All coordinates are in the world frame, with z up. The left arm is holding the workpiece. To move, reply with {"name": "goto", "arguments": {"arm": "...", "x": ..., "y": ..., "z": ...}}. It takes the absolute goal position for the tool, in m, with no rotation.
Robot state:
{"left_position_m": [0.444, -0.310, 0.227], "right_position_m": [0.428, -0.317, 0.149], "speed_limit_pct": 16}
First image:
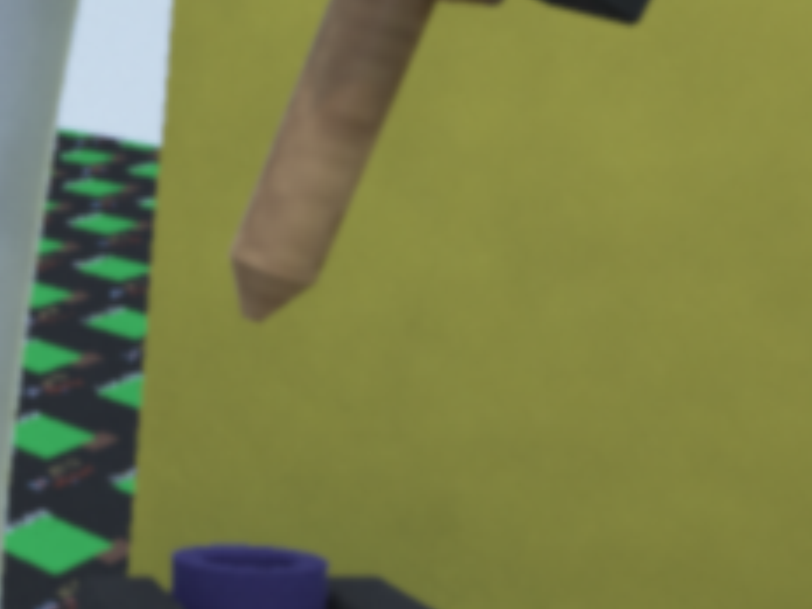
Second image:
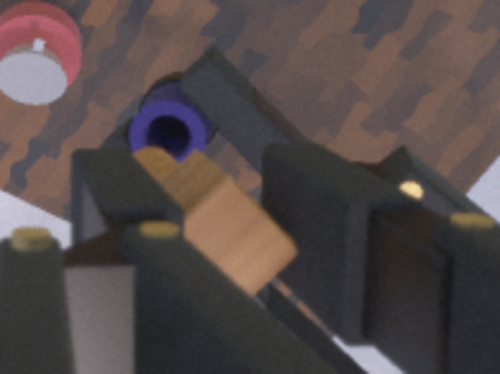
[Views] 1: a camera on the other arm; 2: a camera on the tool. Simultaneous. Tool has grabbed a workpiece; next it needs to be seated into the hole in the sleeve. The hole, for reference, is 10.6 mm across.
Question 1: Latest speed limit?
16%
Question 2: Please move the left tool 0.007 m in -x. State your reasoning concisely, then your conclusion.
Now at [0.444, -0.310, 0.227]
Move by [-0.007, 0.000, 0.000]
x: 0.444 - 0.007 = 0.437
y: -0.310 + 0.000 = -0.310
z: 0.227 + 0.000 = 0.227
Answer: {"name": "goto", "arguments": {"arm": "left", "x": 0.437, "y": -0.310, "z": 0.227}}
